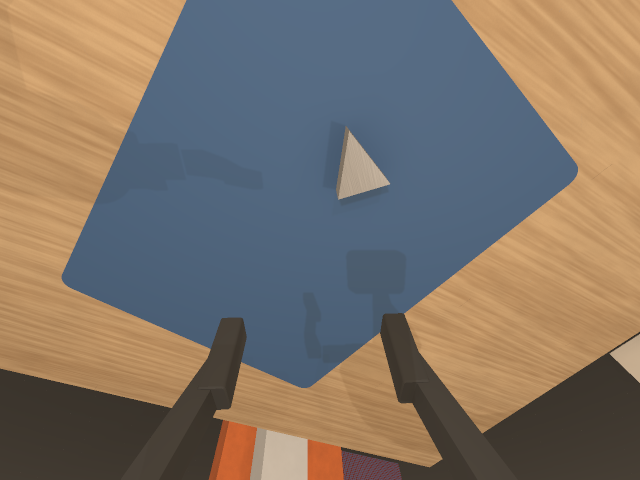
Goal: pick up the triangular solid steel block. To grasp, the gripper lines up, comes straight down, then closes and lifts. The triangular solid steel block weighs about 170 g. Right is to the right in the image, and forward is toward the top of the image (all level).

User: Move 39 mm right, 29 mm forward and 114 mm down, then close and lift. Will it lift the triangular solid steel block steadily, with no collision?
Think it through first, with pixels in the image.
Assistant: Open fingertips: (321, 179) and (403, 178)
Their height above the table: 27 mm
Way in: clear.
Between the pads: nothing. They close 6 mm short of it.
Answer: No
